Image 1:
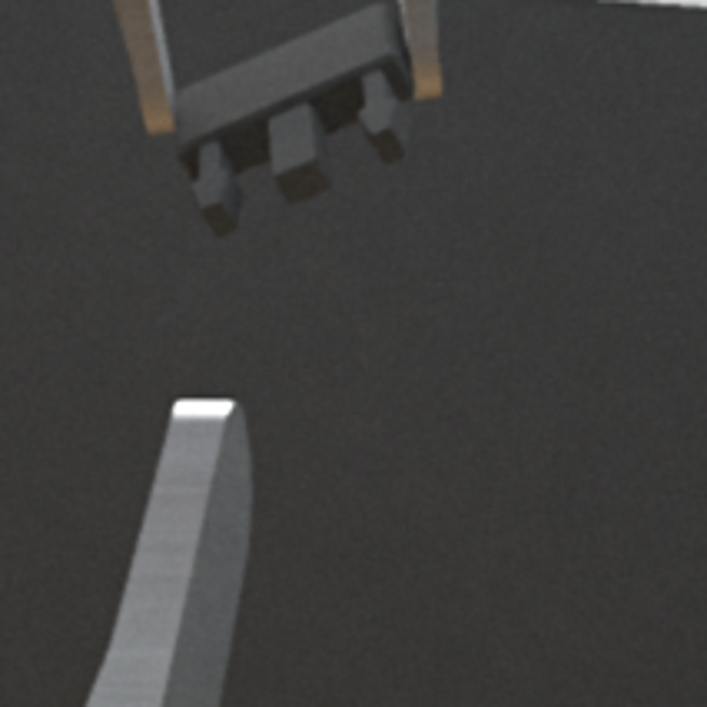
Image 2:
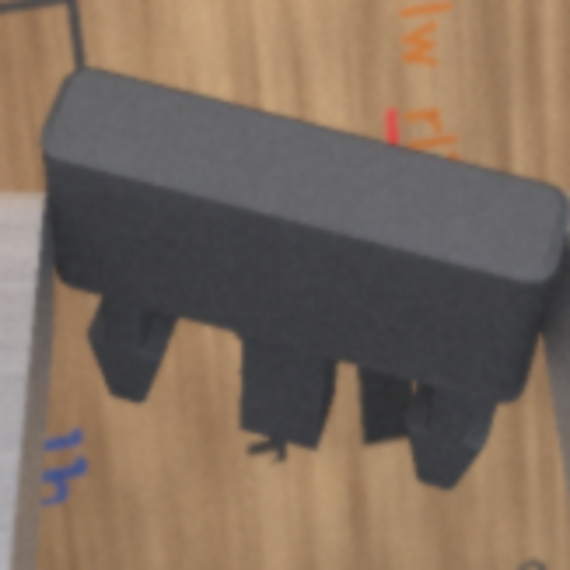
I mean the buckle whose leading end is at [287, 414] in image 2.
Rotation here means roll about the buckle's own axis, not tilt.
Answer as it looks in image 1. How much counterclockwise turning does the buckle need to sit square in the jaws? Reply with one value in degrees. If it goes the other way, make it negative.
-17.5
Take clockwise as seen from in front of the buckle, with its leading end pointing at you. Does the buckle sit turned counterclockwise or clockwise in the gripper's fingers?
Counterclockwise
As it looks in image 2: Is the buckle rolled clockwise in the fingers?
Yes
